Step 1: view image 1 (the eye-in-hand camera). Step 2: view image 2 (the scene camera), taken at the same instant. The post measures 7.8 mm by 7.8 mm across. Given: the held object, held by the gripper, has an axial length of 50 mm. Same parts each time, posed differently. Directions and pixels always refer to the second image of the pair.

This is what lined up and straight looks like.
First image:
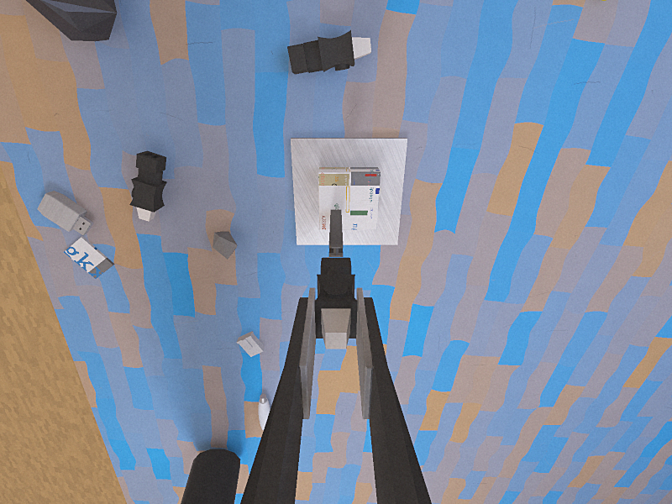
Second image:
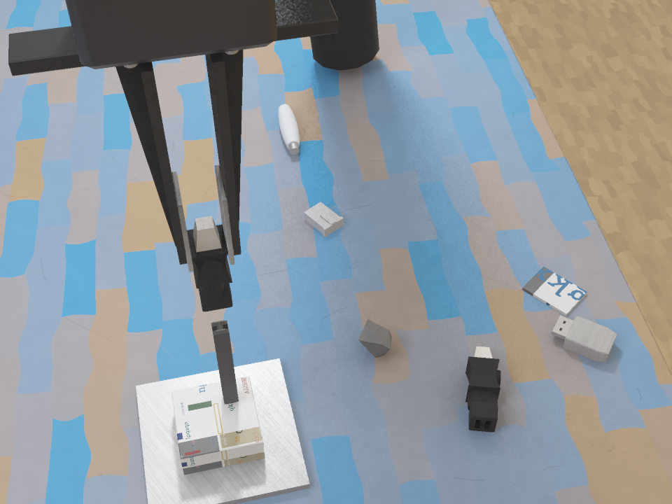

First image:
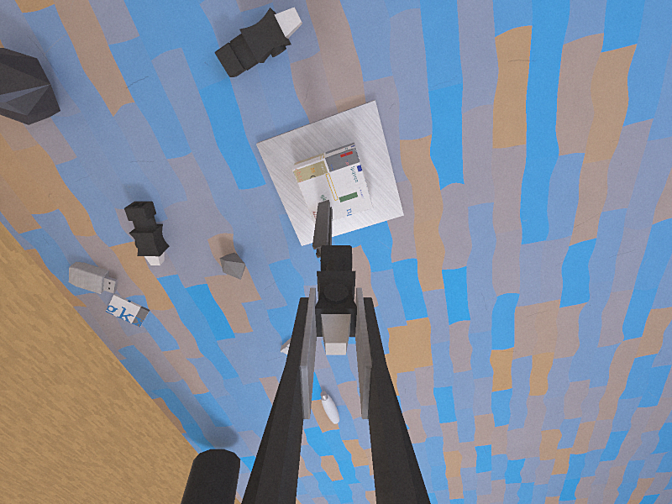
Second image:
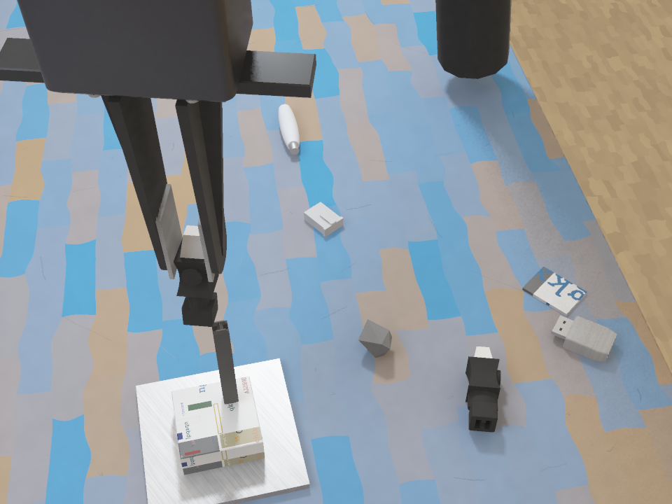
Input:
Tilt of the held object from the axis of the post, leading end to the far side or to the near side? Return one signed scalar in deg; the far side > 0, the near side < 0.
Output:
-10
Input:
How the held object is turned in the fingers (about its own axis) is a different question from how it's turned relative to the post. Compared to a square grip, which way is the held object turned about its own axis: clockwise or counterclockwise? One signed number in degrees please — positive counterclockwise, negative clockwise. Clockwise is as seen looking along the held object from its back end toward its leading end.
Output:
0
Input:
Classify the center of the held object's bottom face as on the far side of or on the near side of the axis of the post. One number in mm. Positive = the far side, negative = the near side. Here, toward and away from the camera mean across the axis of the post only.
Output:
-1.0
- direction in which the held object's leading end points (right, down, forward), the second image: [-0.02, 0.80, 0.60]

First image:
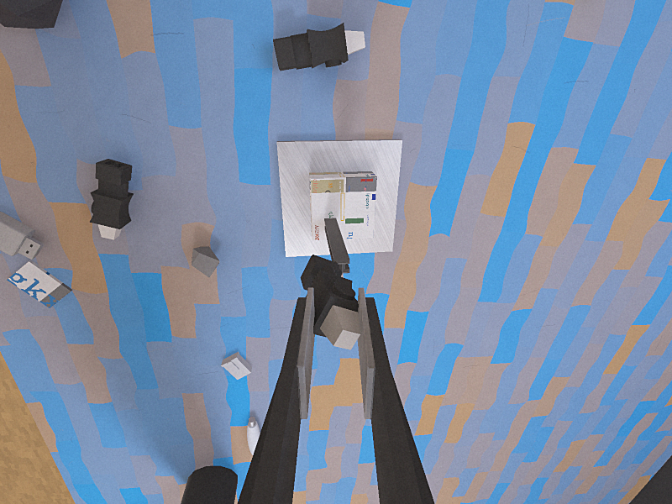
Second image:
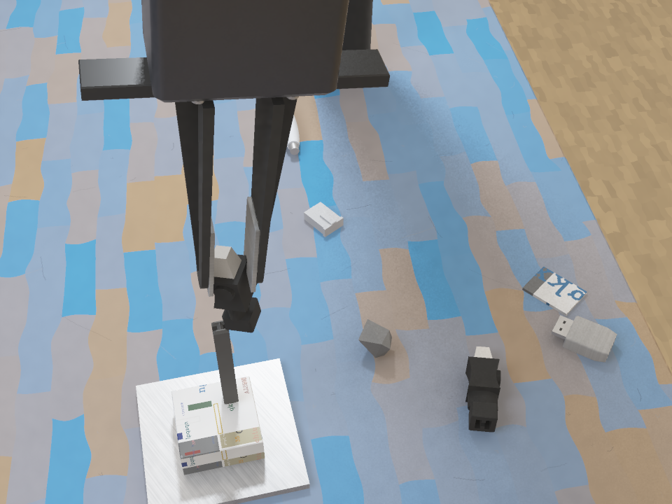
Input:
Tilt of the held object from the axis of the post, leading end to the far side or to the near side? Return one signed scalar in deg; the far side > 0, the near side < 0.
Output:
0
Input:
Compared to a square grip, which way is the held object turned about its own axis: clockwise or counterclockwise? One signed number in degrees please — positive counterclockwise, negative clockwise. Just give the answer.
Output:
-28
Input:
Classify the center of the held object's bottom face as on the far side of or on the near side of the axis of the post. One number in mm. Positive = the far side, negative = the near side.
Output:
+0.4
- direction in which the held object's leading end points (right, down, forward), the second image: [0.13, 0.66, 0.74]

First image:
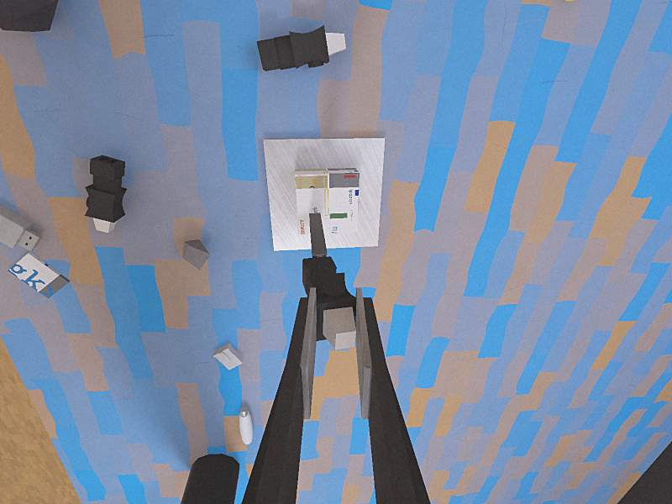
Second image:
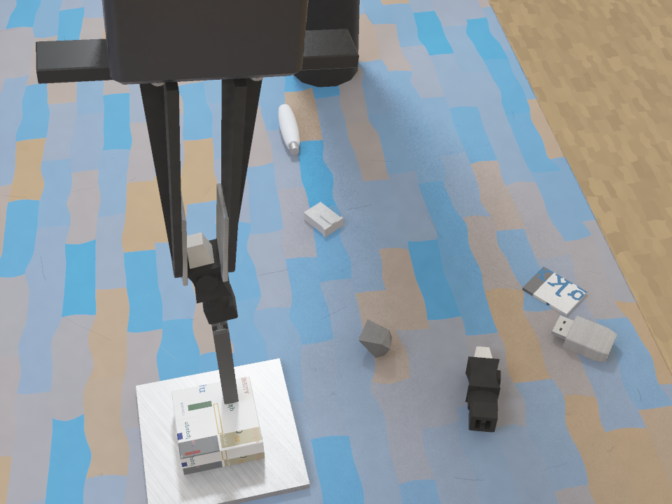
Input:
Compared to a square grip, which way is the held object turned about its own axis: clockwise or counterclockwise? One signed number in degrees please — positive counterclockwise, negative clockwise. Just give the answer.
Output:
-3
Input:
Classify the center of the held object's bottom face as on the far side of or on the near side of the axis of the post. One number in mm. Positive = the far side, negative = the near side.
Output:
-0.4
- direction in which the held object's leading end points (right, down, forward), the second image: [0.15, 0.66, 0.74]
